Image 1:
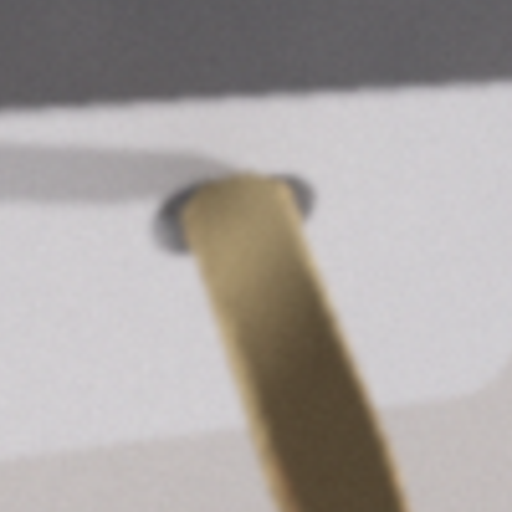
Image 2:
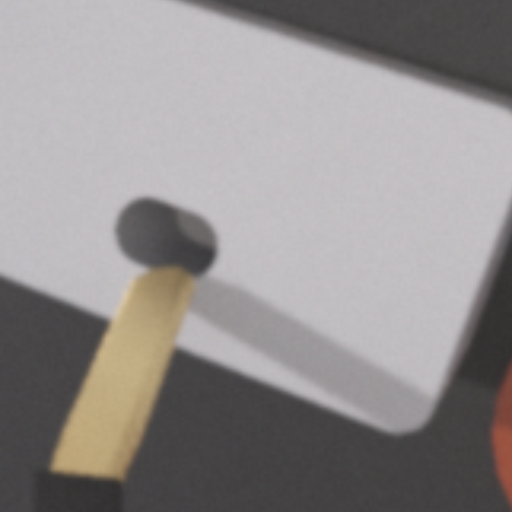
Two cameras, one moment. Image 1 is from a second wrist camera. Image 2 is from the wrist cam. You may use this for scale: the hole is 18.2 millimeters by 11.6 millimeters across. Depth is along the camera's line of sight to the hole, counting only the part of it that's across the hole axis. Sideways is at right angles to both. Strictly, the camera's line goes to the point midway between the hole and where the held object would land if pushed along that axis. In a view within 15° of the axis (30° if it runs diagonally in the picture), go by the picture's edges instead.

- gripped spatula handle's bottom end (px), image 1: (228, 187)
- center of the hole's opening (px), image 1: (233, 215)
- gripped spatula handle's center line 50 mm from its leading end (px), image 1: (337, 489)
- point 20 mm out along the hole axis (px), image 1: (300, 364)
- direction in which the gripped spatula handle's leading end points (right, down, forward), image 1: [-0.27, -0.50, 0.82]
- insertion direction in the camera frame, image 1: [-0.39, -0.72, 0.57]
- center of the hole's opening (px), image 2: (165, 238)
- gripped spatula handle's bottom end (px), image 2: (166, 274)
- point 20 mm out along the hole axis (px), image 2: (126, 252)
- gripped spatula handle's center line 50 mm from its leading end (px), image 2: (98, 445)
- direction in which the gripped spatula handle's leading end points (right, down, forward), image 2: [0.21, -0.44, 0.87]
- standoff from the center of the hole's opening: 0.9 mm
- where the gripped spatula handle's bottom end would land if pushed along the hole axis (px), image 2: (168, 274)
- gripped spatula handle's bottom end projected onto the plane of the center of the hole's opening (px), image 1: (225, 180)
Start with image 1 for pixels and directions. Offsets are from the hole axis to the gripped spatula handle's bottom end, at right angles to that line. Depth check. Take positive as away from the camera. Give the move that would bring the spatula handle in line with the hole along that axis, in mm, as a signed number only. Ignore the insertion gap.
+5.8
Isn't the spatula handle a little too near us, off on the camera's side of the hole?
Yes
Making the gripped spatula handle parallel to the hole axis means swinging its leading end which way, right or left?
left
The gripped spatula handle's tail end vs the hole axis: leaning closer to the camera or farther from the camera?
closer
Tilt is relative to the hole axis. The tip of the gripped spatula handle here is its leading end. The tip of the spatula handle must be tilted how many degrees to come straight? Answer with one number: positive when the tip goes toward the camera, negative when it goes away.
+20°
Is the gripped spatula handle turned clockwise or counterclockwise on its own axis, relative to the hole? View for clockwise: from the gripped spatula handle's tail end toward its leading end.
counterclockwise
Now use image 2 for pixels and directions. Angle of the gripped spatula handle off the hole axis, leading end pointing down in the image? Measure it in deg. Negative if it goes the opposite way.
-20
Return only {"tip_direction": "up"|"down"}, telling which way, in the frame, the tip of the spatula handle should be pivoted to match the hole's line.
{"tip_direction": "down"}
